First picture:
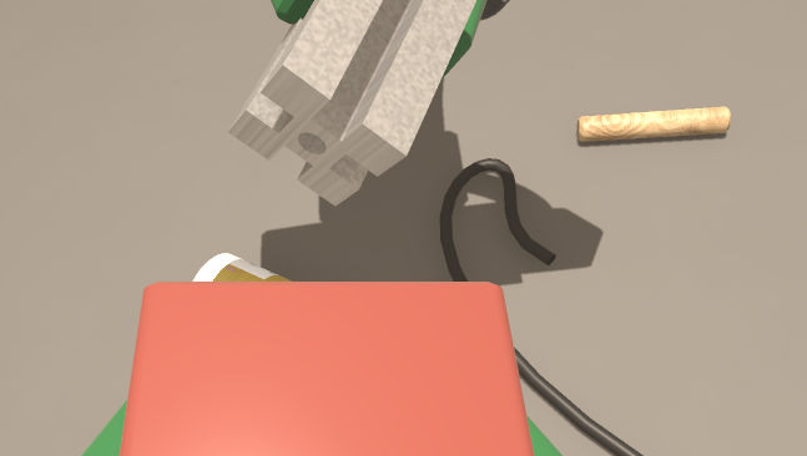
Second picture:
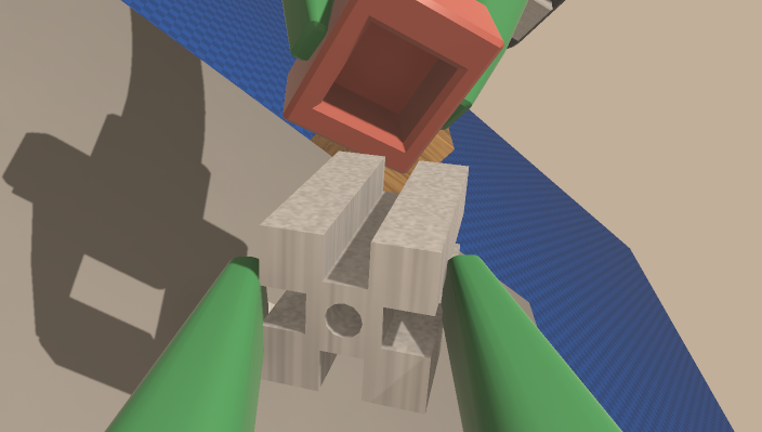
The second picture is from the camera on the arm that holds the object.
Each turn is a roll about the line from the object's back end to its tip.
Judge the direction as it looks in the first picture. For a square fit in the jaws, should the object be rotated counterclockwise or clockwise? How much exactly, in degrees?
3° clockwise
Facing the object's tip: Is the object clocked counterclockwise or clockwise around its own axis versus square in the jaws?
counterclockwise
